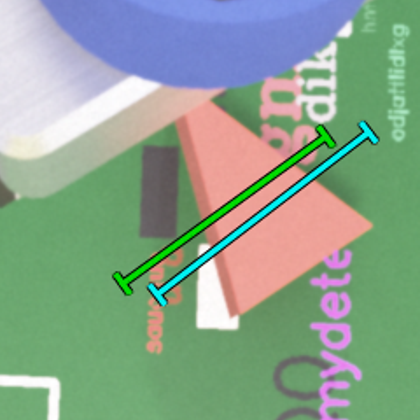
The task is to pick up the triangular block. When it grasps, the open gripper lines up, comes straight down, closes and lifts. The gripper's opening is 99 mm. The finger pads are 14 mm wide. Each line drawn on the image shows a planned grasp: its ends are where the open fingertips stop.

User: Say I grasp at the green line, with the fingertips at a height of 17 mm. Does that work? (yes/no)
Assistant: yes
